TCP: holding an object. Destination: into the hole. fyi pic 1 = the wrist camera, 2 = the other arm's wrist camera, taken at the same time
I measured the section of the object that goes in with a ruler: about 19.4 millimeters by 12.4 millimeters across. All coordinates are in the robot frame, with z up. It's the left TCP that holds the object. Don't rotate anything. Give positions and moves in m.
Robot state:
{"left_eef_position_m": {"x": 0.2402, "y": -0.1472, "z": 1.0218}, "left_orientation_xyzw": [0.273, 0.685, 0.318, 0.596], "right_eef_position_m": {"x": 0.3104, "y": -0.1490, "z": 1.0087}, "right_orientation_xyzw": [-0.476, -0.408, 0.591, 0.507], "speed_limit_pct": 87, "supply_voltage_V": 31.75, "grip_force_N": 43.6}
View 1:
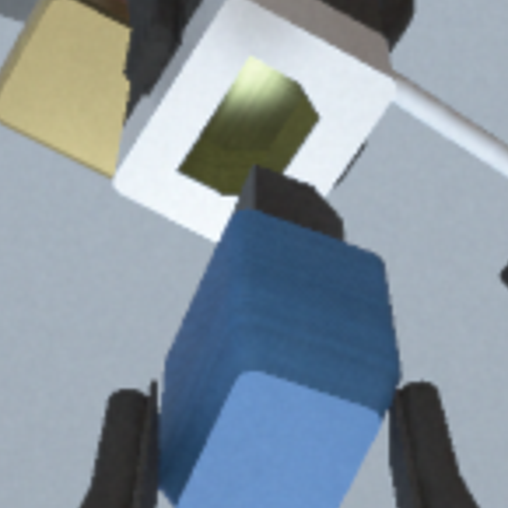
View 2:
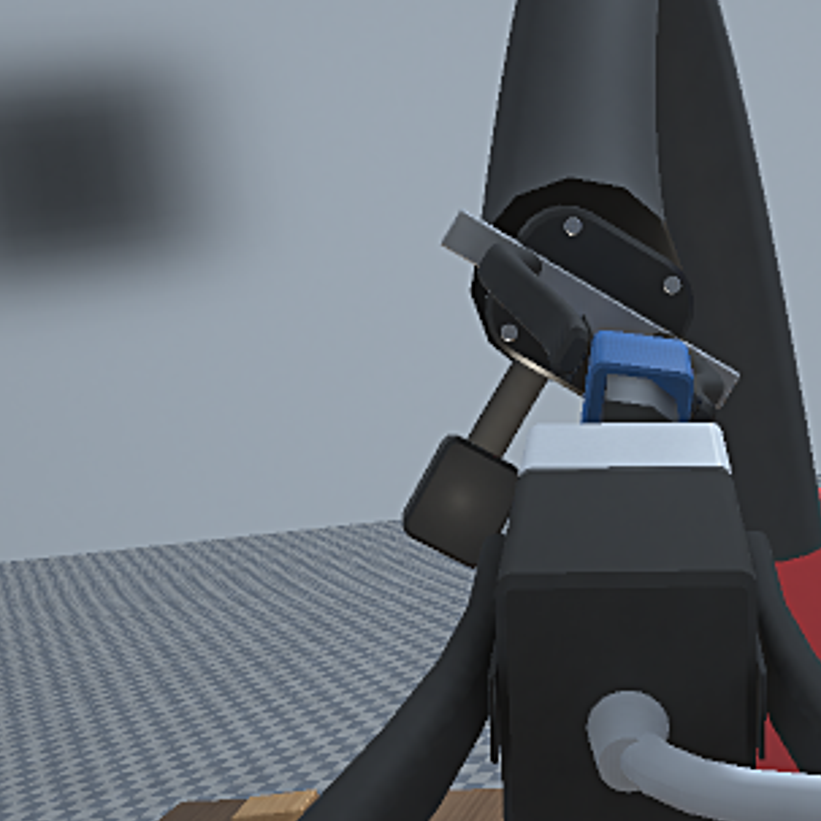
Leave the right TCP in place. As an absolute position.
{"x": 0.3104, "y": -0.1490, "z": 1.0087}
